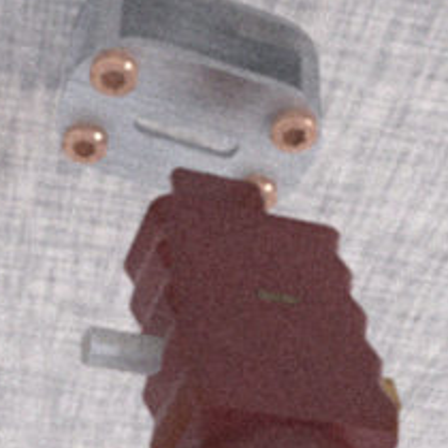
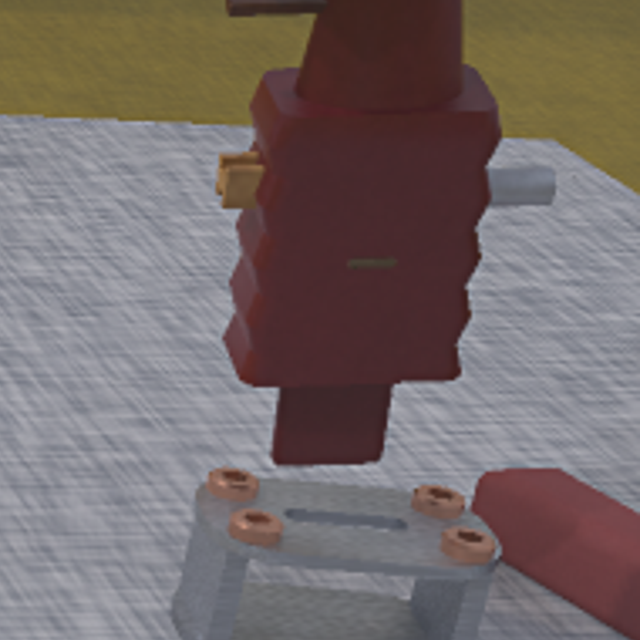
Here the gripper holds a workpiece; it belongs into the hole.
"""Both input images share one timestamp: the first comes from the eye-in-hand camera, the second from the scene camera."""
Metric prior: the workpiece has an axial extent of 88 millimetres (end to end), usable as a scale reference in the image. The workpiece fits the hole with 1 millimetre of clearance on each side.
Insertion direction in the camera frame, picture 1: [0.08, -0.79, 0.60]
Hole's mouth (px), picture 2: (346, 519)

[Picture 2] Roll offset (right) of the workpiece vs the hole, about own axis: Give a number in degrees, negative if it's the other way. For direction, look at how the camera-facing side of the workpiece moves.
-0.1

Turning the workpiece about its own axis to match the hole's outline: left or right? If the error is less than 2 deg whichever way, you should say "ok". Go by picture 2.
ok
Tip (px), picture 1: (214, 181)
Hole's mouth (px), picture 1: (187, 135)
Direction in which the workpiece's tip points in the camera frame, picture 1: [-0.09, -0.73, 0.67]
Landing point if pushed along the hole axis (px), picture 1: (215, 144)
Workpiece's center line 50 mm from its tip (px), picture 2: (378, 87)
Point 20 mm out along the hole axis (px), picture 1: (181, 234)
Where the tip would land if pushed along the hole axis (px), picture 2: (311, 516)
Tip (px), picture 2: (325, 460)

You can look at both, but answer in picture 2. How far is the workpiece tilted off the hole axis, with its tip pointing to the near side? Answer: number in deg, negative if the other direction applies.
-9.9
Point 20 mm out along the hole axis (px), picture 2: (383, 373)

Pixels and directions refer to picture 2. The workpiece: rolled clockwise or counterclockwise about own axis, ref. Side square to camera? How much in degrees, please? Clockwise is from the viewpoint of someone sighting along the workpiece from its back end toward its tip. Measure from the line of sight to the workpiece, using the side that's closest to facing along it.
Counterclockwise, 16.1 deg
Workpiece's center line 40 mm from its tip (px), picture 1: (265, 392)

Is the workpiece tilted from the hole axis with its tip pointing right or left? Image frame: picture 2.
Right
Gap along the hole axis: 7.9 mm

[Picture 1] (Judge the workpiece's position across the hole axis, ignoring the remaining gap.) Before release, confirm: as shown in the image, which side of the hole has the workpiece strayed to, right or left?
Right

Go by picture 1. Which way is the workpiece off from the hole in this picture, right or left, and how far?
Right, 4.2 mm
